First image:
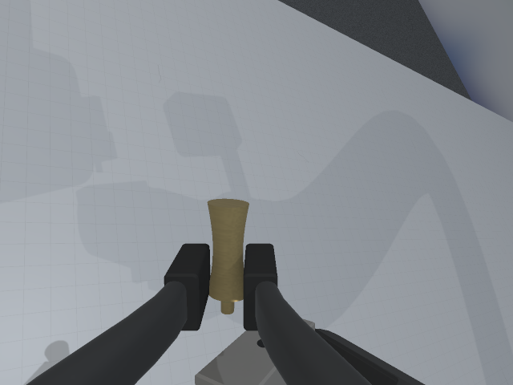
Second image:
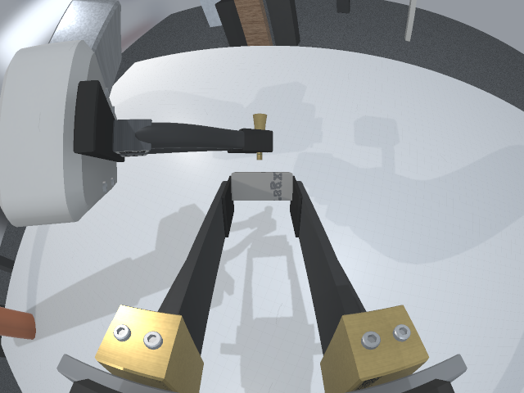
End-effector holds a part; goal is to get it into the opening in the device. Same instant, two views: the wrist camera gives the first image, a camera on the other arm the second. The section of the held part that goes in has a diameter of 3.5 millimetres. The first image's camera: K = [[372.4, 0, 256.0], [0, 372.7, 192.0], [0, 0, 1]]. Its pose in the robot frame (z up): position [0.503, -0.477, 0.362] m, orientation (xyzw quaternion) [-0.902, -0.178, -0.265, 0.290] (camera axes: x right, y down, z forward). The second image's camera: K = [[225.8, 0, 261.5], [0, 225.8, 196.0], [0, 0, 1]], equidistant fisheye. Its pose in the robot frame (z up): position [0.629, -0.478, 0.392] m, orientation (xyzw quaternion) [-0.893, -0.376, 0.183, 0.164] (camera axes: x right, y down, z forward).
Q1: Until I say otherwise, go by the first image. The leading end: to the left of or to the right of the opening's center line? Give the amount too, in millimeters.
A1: 10 mm left
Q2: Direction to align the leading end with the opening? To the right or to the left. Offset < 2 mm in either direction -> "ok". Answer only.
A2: right
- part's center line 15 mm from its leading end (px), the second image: (259, 136)
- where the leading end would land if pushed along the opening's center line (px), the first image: (227, 336)
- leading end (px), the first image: (227, 311)
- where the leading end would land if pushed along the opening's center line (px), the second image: (259, 171)
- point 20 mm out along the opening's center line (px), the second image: (263, 138)
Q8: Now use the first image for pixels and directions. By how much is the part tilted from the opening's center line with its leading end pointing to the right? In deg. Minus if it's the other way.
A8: -1
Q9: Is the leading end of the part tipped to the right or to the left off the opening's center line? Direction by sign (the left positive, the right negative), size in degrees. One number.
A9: 1
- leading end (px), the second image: (259, 160)
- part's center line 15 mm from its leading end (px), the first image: (227, 257)
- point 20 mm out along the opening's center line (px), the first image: (264, 270)
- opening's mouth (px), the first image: (264, 343)
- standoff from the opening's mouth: 7 mm
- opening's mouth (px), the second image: (263, 172)
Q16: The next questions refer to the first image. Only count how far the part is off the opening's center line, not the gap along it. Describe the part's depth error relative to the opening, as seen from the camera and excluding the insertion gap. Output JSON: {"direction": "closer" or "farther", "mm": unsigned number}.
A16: {"direction": "farther", "mm": 3}
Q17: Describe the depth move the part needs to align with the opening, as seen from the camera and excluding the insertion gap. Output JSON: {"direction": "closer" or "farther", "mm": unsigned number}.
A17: {"direction": "closer", "mm": 3}
